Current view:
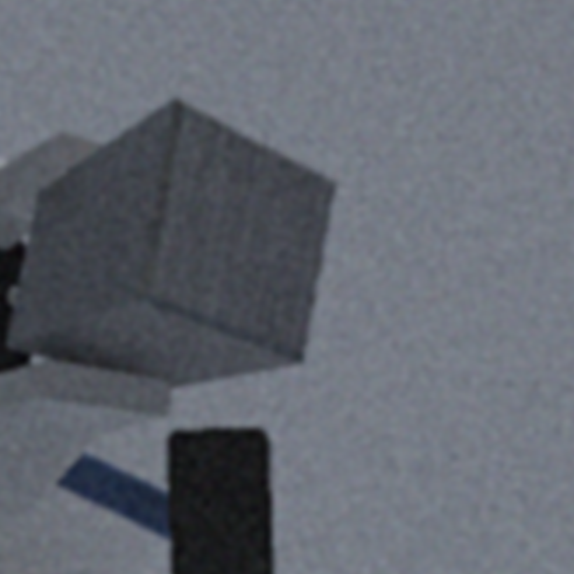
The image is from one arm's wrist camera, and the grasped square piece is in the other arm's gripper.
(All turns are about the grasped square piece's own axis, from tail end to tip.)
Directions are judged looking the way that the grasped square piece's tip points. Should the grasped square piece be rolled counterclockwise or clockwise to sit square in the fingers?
Clockwise
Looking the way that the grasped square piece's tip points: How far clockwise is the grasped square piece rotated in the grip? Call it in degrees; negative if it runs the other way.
-8
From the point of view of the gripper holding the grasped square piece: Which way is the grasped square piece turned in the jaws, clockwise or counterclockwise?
Counterclockwise
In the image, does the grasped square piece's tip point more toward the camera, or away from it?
Toward
